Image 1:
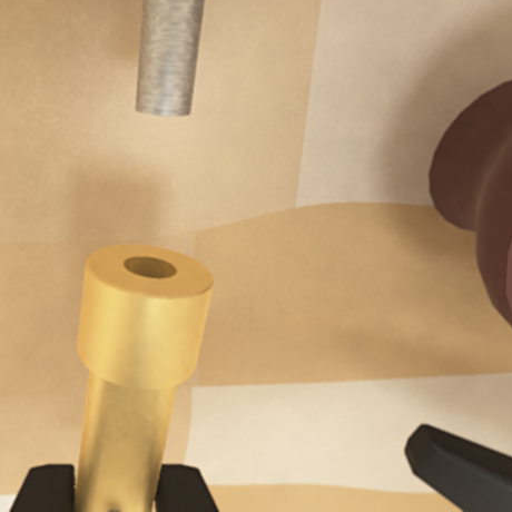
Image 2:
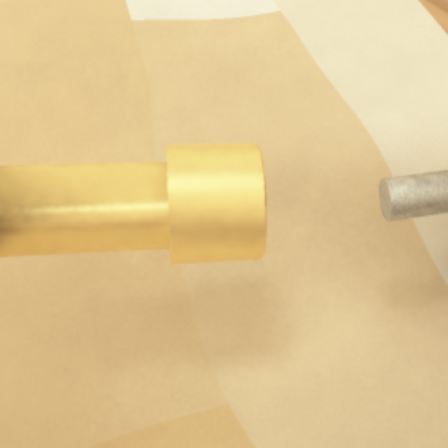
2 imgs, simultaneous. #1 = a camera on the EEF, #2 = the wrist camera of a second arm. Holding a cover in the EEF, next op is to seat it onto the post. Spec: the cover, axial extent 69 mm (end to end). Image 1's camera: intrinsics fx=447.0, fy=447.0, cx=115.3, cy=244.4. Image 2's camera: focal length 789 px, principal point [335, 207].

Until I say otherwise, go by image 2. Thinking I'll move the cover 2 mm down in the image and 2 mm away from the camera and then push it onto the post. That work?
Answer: Not yet. Swing the cover's back end 6° down in the image, pivoting on its leading end. Then make that move, and push it straight on.
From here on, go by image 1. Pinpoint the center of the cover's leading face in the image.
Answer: [149, 266]
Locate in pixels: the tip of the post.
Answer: [162, 111]
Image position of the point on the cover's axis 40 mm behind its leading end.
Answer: [115, 484]
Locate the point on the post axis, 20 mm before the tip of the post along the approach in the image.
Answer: [148, 255]
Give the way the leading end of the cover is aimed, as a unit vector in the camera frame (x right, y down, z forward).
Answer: [0.12, -0.93, -0.35]
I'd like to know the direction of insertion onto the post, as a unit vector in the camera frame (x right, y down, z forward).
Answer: [0.06, -0.91, -0.42]
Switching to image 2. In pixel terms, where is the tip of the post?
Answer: [385, 200]
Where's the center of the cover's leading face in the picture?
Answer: [259, 201]
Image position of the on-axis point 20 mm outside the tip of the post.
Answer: [260, 217]
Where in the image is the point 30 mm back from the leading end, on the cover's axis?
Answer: [49, 209]
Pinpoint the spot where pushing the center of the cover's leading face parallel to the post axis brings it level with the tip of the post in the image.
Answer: [386, 183]
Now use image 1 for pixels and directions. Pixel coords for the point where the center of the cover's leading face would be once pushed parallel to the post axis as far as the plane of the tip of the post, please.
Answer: [165, 116]
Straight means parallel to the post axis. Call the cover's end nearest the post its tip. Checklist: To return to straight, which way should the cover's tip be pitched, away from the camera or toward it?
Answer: The tip should be pitched 5° toward the camera.
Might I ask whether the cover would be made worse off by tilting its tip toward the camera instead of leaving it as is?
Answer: No
